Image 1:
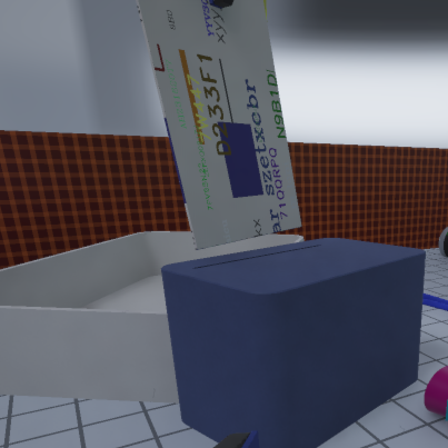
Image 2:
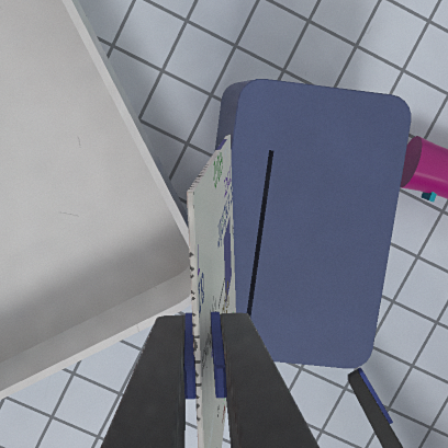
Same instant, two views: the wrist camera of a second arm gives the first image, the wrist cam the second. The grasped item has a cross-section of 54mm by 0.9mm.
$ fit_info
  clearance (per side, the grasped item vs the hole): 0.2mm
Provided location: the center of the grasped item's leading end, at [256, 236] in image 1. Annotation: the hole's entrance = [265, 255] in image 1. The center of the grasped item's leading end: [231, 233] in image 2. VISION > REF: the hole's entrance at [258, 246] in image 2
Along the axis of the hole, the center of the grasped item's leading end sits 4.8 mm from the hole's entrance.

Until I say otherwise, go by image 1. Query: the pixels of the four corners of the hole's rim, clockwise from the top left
[194, 267], [316, 245], [319, 245], [197, 268]
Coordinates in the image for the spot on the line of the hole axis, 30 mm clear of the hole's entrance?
[259, 159]
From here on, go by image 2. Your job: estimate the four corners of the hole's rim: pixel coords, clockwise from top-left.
[268, 153], [273, 154], [248, 334], [243, 334]
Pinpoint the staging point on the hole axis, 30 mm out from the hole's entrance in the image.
[277, 276]
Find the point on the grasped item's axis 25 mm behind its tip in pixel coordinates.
[226, 259]
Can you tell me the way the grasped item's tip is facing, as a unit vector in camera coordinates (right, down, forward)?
[0.11, -0.17, 0.98]
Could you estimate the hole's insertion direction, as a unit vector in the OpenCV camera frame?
[-0.04, -0.14, 0.99]
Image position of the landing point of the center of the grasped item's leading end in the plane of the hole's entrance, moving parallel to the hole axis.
[230, 229]
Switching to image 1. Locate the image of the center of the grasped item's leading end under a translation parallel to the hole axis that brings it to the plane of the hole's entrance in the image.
[256, 250]
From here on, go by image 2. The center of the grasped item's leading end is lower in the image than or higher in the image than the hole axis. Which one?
higher
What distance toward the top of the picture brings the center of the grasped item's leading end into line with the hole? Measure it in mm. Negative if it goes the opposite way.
-4.8
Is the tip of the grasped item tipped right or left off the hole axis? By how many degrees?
right, 9 degrees
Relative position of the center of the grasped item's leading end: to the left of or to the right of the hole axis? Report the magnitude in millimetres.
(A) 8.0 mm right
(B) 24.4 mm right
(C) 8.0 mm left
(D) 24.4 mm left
C
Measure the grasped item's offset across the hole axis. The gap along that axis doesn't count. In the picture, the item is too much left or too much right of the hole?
Too much left
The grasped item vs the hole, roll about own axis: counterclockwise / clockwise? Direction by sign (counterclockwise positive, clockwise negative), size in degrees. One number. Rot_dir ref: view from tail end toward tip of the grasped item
9
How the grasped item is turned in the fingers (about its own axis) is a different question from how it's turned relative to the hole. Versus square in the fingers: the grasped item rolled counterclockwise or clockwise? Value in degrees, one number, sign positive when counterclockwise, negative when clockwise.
0
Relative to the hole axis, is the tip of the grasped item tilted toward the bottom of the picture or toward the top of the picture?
up
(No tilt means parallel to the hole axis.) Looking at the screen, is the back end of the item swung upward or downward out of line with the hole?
downward
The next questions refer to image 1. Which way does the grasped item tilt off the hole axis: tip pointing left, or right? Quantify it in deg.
right, 8 degrees
